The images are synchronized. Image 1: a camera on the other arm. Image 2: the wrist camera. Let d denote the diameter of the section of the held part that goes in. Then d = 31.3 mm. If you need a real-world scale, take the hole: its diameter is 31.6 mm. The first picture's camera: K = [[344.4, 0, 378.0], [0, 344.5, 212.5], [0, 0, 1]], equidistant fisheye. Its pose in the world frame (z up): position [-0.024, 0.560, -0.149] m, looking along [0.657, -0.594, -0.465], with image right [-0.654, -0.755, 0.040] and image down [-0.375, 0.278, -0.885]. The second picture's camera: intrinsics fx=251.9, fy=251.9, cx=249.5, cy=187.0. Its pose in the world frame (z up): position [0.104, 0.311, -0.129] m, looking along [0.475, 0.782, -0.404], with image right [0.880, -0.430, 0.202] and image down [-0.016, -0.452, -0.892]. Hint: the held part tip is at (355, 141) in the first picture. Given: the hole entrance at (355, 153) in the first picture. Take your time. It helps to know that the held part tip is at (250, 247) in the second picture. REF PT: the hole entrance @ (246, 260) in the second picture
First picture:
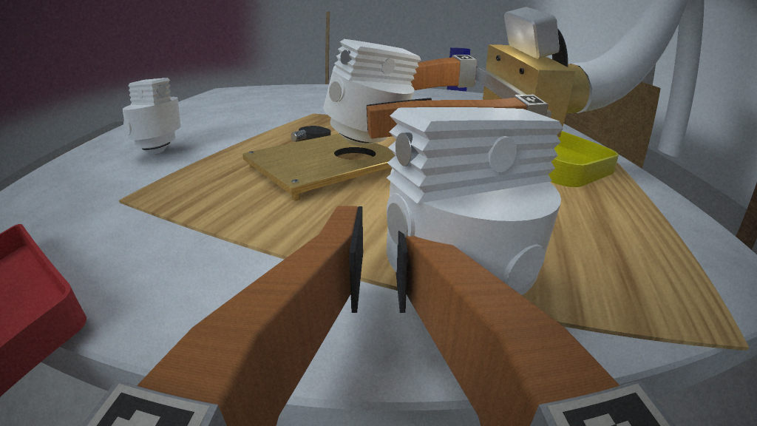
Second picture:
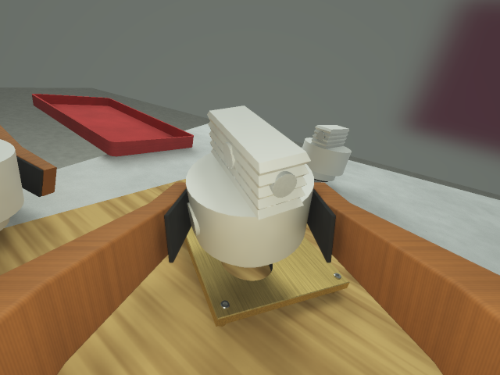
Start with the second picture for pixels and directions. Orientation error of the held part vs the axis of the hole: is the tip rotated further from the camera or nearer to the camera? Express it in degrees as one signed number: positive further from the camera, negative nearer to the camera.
14
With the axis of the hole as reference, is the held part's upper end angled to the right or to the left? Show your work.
Tip at (250, 247)
50 mm back along its center line: (250, 175)
If it were straight, that would be at (270, 168)
The difference has a component of 17.0 px to the left
At about 2.08 px/mm, that's 17.0 / 2.08 = 8.2 mm
Its upper end leans asin(8.2 / 50) = 9° that way, so its tip points to the right
Answer: Left
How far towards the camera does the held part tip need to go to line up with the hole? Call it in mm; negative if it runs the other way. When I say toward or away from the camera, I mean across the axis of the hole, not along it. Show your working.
The second picture: tip at (250, 247), hole at (246, 260)
The first picture: tip at (355, 141), hole at (355, 153)
Let g be the gap along the axis, d the offset away from the second picture's camera, and s the offset to the right in the second picture
s ≈ 0.0 mm
In the second picture it looks 7.2 mm out along the axis: 0.77 g + 0.64 d = 7.2
In the first picture it looks 0.0 mm across the axis (right is positive): -1.0 d - 0.05 s = 0.0
Solving: g = 9.4 mm, d = 0.0 mm
Answer: 0.0
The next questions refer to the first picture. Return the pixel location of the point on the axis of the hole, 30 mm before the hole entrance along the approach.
(355, 114)
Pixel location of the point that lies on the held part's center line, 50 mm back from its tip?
(374, 78)
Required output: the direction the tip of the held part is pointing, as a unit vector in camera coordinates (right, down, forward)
[-0.29, 0.77, 0.56]
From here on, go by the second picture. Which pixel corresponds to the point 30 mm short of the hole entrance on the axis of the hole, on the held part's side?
(257, 217)
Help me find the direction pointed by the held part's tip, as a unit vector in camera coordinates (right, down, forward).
[0.00, 0.81, 0.59]
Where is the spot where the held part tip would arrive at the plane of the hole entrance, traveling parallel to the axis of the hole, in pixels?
(246, 260)
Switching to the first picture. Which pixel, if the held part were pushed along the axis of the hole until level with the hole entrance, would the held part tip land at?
(355, 153)
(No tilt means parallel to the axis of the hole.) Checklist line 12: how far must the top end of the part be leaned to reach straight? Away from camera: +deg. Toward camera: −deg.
9°
